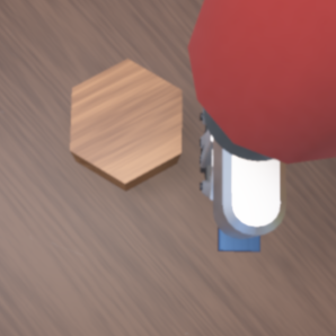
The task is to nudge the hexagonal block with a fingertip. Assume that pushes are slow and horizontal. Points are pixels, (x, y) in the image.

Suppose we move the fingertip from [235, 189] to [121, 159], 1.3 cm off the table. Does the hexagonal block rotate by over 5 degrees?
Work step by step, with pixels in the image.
In the image, it goes mostly left.
The center of mass is at [126, 127].
The push's line passes below the center of mass.
Pushing left, below the center of mass, turns it clockwise.
Answer: Yes.
